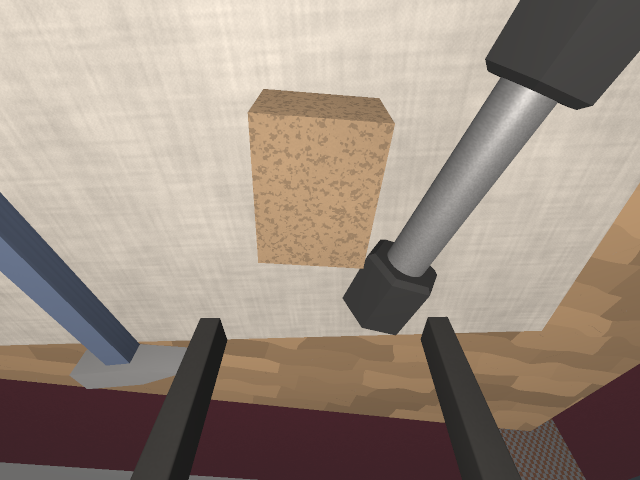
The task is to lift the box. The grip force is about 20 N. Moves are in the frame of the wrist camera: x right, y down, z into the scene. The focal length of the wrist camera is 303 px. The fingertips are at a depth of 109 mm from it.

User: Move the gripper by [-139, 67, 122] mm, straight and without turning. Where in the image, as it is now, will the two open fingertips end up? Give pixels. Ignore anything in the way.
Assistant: [92, 370] and [186, 370]

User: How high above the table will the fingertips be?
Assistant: 34 mm

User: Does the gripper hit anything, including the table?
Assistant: No

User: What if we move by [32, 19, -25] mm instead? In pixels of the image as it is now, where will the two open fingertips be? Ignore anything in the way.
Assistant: [311, 424] and [572, 423]

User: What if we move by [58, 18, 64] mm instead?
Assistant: [359, 328] and [486, 328]
